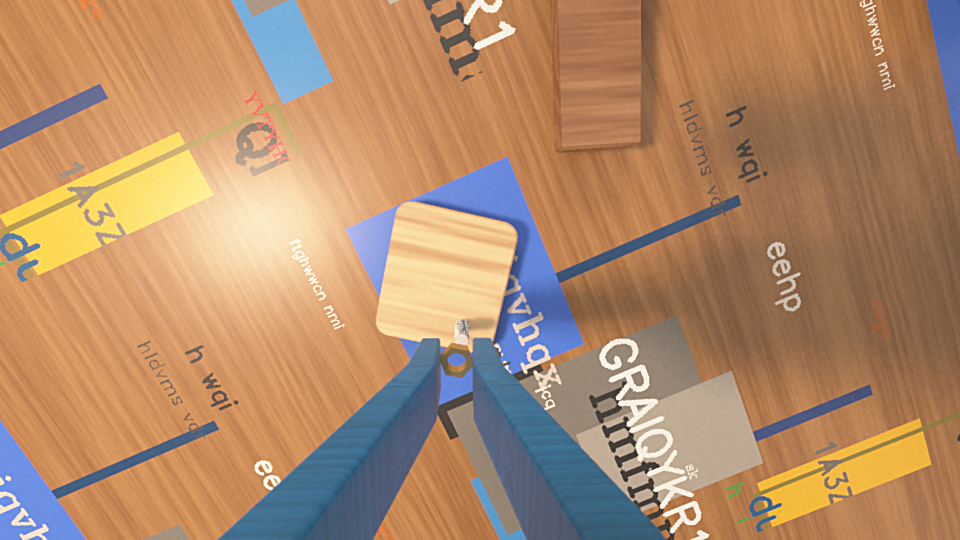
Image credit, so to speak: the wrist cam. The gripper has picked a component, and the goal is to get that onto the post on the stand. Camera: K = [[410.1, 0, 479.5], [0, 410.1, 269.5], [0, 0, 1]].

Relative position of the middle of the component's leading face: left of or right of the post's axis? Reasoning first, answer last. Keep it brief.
Leading end at (456, 357), post at (461, 340)
Gap along the axis ≈ 28.0 mm
Pushed straight on, it lands at (458, 330)
Its miss has a component of 3.8 px left
Scale that way ≈ 2.48 px/mm
Offset = 3.8 / 2.48 = 1.5 mm
Final answer: left
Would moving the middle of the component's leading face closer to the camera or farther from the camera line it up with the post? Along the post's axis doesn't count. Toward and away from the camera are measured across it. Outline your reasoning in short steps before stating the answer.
Leading end at (456, 357), post at (461, 340)
Gap along the axis ≈ 28.0 mm
Pushed straight on, it lands at (458, 330)
Its miss has a component of 10.4 px closer to the camera
Scale that way ≈ 2.37 px/mm
Offset = 10.4 / 2.37 = 4.4 mm
Final answer: farther
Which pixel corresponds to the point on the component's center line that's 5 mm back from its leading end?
(456, 362)
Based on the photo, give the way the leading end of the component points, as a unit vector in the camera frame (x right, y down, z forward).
[-0.05, -0.16, 0.99]
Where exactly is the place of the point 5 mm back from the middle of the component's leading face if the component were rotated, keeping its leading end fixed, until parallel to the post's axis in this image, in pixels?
(456, 363)
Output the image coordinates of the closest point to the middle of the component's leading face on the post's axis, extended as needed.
(460, 369)
